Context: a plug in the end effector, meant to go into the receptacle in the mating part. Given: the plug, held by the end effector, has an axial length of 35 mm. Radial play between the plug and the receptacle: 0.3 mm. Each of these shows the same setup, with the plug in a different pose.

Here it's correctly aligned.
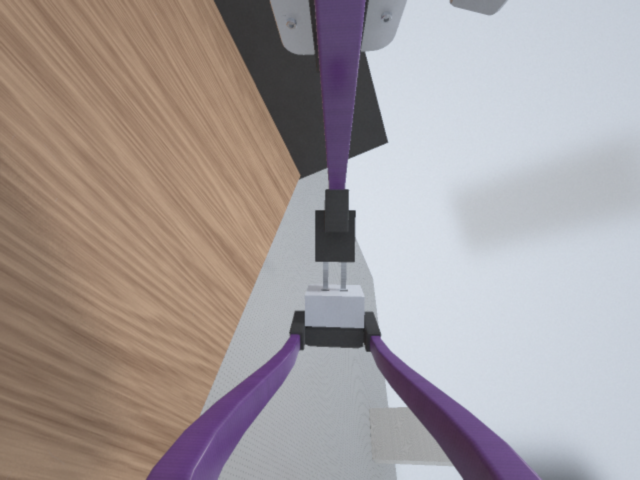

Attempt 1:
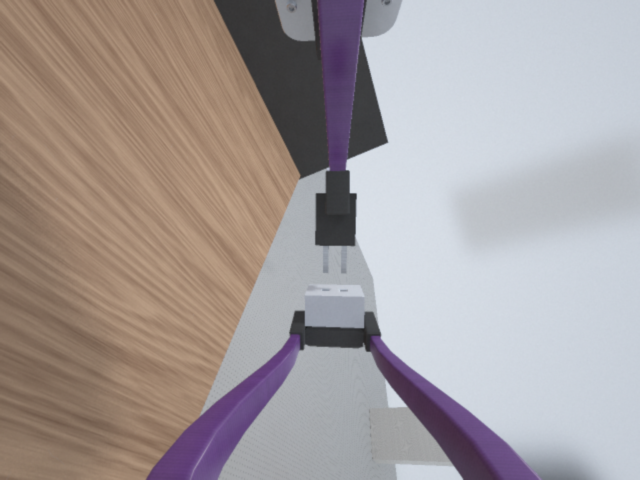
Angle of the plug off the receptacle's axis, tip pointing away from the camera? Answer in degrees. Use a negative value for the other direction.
0
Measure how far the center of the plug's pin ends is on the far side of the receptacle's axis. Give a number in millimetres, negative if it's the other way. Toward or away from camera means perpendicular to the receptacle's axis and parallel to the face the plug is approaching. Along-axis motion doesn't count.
0.0
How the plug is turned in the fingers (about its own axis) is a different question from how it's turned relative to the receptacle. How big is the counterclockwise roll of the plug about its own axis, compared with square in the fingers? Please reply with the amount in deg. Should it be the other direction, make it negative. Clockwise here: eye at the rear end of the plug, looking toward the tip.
0
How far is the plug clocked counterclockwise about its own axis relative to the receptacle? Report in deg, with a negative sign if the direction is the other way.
0
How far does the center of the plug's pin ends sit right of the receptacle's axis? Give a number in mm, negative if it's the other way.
0.0
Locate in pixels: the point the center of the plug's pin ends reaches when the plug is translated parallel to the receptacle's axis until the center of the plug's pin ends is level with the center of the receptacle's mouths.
(334, 289)

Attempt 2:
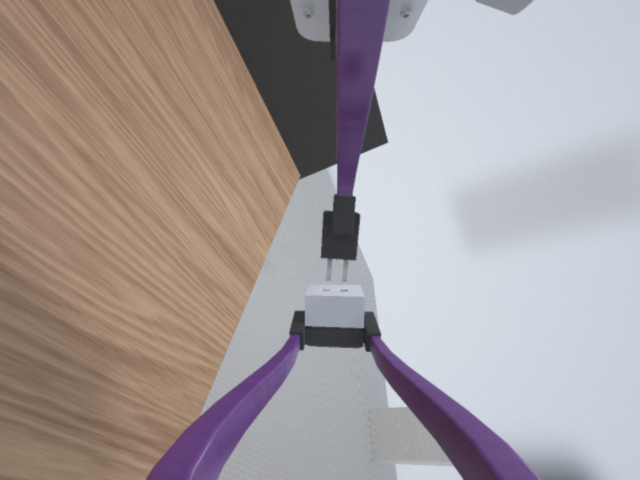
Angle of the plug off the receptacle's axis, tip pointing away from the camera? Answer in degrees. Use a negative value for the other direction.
7
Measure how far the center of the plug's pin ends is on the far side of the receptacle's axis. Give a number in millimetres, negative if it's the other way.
13.4
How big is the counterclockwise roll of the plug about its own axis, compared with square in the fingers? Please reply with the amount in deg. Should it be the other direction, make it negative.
0
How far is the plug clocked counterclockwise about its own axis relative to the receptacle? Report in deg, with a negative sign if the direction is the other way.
0
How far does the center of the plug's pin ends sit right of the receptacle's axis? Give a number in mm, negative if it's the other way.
0.9
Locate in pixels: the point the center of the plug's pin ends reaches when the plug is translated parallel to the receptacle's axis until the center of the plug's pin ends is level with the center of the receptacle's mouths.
(336, 282)

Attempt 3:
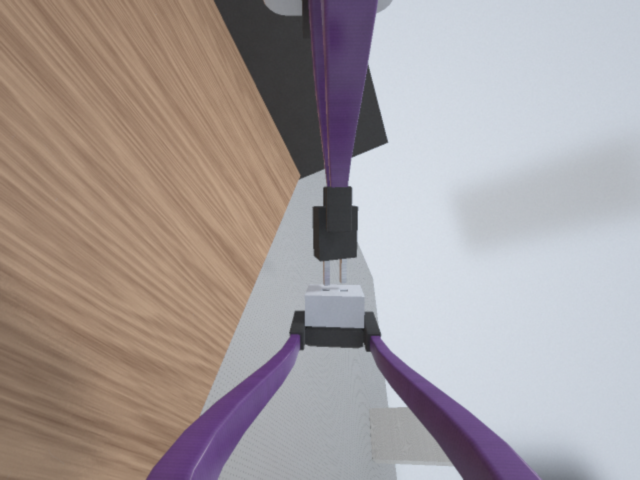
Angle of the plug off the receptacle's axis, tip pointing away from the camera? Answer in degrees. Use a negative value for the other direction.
8
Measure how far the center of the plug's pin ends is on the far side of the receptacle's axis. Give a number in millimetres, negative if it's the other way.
0.3
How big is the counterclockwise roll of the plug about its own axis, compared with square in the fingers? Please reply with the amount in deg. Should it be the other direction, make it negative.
15
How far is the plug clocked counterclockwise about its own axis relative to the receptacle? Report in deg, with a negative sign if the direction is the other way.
21
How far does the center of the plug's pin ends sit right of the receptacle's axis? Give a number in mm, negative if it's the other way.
0.2
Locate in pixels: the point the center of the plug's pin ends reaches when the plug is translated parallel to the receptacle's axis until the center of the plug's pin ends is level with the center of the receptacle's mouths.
(334, 289)

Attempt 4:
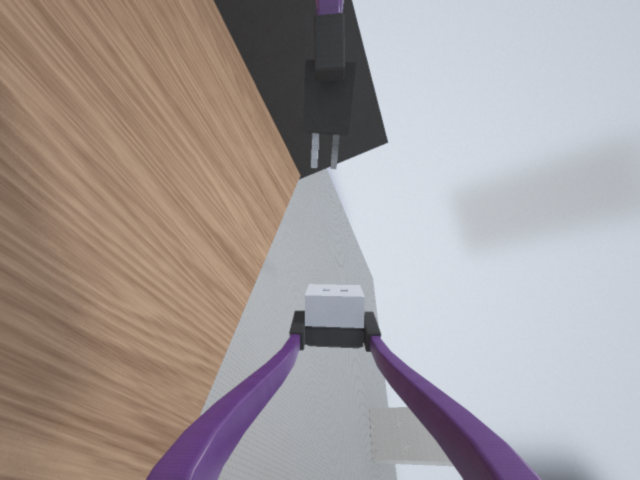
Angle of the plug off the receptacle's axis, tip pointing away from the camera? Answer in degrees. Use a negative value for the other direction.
16
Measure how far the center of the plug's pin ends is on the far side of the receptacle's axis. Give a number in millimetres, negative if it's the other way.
-4.2
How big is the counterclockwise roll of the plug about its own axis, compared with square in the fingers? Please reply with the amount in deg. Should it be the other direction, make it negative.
1
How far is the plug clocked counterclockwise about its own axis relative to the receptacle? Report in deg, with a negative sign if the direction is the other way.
0
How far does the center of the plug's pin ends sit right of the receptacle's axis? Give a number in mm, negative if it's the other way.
-4.9
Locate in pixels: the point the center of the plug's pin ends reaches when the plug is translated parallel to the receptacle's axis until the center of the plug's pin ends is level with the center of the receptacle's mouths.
(323, 292)

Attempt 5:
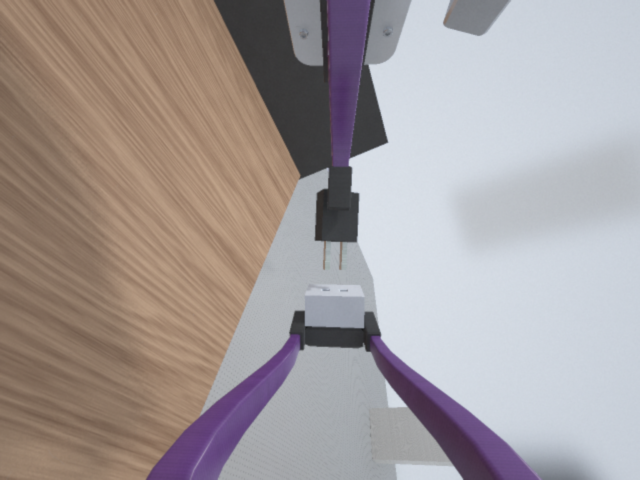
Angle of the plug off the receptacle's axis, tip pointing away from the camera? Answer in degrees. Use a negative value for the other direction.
-7
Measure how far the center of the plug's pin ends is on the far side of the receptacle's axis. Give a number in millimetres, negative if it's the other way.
0.1
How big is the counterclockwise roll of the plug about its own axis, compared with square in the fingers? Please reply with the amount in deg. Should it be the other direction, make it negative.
24
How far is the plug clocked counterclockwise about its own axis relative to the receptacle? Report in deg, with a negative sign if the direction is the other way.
24
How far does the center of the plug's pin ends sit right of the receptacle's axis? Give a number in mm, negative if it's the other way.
0.0
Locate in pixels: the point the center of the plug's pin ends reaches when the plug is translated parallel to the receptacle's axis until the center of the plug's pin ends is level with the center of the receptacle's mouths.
(334, 289)

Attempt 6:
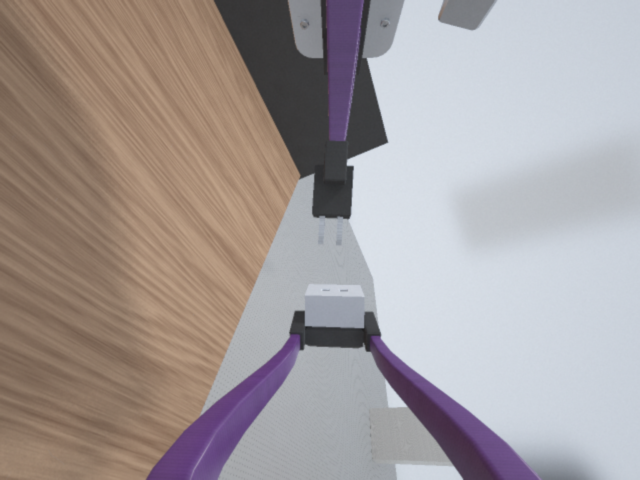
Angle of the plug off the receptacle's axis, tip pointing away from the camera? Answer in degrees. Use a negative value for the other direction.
-10
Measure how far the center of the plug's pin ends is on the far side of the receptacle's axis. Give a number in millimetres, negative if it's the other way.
0.9
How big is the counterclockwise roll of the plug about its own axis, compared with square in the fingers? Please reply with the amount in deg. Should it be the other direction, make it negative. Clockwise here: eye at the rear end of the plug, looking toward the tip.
0
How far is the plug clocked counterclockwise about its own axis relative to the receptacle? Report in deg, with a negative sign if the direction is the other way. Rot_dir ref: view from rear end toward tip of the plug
0
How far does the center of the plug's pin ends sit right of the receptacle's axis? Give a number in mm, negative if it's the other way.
-2.3
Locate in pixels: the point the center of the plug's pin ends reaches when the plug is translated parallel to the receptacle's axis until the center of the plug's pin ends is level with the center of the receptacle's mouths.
(329, 289)

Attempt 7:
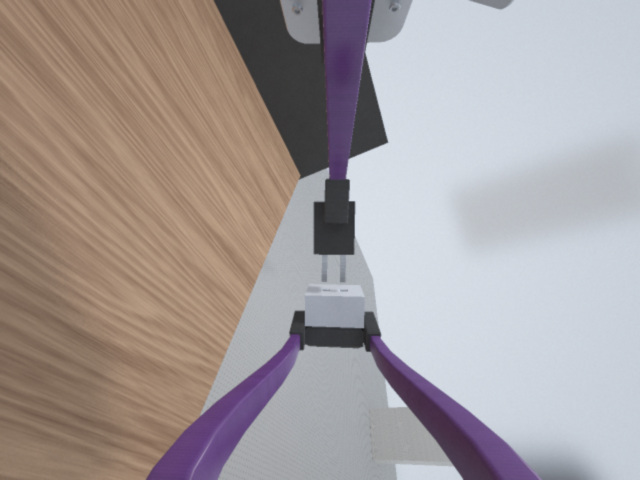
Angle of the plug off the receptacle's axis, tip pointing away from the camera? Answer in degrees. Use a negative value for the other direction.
0
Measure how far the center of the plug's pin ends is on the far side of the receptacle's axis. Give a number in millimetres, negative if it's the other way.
-2.0
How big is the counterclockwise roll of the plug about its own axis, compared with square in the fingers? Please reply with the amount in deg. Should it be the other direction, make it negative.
0
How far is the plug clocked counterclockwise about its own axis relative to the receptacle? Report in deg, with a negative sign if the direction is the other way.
0
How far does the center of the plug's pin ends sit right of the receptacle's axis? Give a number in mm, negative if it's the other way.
-0.4
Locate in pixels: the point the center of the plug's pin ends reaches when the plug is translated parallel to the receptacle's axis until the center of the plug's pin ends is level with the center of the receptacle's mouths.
(333, 291)
